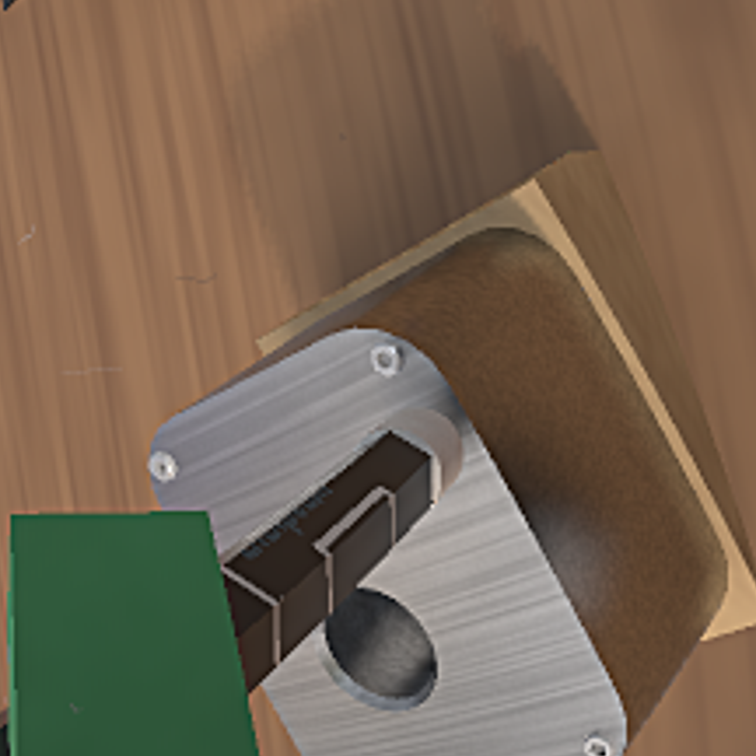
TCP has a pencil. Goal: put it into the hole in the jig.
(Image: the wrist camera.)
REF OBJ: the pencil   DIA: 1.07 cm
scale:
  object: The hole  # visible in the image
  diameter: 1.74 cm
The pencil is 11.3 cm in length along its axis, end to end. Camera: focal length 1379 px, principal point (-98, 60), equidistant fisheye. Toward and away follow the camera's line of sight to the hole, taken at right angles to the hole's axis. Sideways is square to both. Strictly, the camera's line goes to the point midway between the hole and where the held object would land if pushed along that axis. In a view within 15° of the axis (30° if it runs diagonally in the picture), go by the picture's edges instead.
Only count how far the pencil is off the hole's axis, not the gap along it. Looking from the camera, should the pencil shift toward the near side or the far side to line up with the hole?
Far side
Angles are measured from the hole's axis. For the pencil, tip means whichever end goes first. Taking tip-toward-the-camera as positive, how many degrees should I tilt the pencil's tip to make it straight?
19 degrees
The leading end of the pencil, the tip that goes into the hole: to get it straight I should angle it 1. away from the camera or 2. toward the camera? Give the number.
2
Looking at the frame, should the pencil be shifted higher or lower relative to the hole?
Lower
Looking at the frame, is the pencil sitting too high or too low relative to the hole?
Too high
